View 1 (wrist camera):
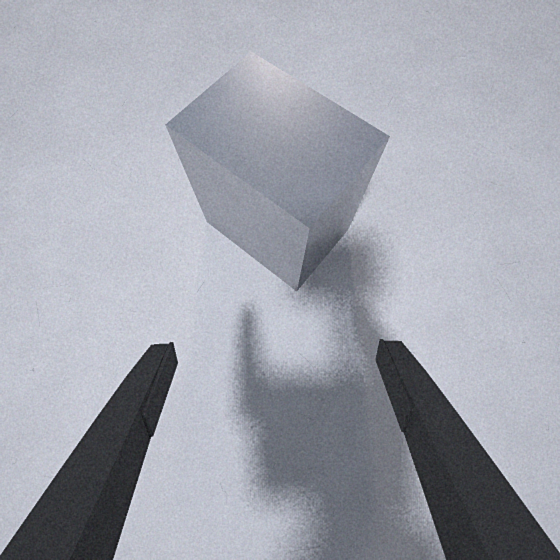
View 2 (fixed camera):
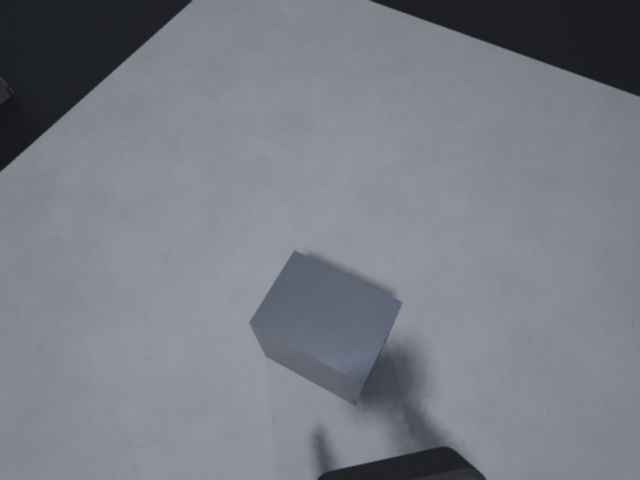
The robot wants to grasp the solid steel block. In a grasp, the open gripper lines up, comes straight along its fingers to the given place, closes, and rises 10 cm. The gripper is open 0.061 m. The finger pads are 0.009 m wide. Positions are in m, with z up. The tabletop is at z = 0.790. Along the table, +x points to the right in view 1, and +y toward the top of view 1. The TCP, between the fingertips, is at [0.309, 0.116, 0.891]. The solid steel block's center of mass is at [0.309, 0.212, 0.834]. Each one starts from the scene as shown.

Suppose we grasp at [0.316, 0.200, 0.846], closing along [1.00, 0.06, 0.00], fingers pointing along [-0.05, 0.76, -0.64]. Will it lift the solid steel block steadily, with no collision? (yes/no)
no

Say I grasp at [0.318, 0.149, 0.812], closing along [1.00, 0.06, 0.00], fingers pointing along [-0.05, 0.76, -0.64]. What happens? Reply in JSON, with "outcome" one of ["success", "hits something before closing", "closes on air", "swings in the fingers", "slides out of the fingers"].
{"outcome": "closes on air"}

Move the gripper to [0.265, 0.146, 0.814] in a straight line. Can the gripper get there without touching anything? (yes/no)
yes
